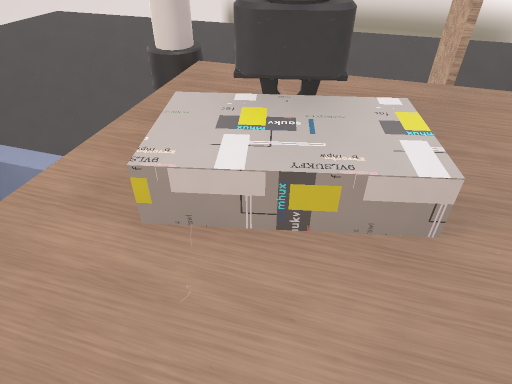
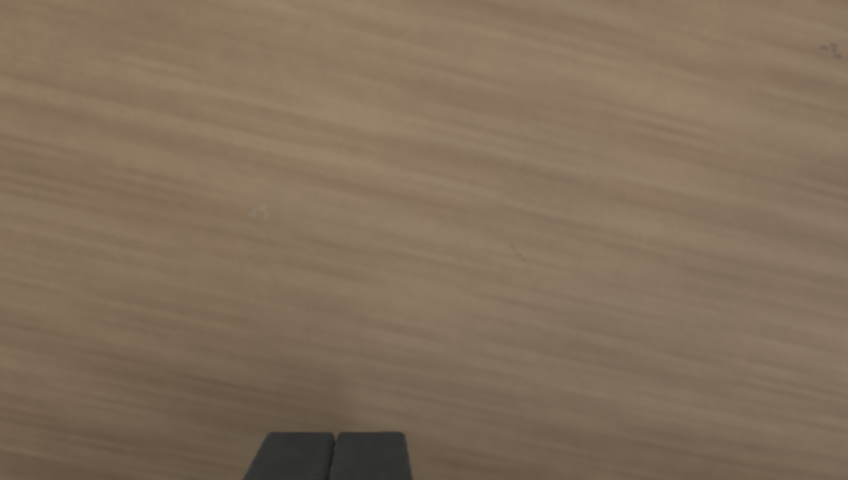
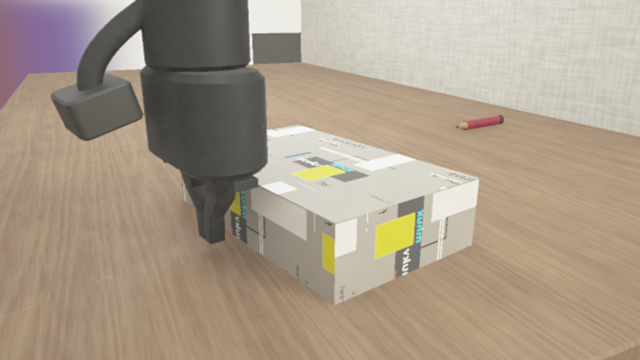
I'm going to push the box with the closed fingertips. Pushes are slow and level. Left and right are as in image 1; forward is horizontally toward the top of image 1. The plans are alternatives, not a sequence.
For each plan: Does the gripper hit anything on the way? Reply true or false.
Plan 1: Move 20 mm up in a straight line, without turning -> false
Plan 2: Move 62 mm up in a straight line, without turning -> false
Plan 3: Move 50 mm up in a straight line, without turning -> false
